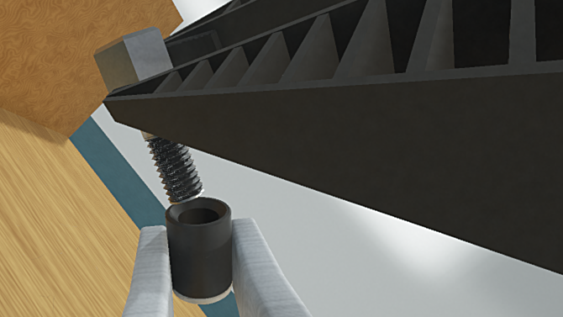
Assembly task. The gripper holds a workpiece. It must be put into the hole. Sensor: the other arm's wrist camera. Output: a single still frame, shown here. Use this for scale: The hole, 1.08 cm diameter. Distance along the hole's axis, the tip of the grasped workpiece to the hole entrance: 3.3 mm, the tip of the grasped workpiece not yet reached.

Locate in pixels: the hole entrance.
x=198, y=210

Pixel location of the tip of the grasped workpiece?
x=187, y=197

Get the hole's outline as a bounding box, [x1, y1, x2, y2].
[177, 201, 218, 220]

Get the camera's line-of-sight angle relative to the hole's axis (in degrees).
63°

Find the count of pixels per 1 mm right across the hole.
3.9

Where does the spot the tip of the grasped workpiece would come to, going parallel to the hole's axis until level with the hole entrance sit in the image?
x=188, y=208

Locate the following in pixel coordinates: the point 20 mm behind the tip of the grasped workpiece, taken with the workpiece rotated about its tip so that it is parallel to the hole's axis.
x=182, y=119

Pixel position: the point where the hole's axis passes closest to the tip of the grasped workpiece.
x=197, y=198

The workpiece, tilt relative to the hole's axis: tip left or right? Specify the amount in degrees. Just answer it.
Right, 17°

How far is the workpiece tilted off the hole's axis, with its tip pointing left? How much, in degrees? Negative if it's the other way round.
-17

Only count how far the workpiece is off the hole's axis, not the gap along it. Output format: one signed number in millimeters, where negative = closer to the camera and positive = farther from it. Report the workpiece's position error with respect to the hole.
1.4

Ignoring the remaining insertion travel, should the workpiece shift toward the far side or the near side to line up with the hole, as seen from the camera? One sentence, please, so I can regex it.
It should shift toward the near side.

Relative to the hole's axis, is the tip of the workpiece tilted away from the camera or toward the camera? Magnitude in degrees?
Toward, 9°

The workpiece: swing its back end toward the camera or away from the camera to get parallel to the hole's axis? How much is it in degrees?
Toward, 9°
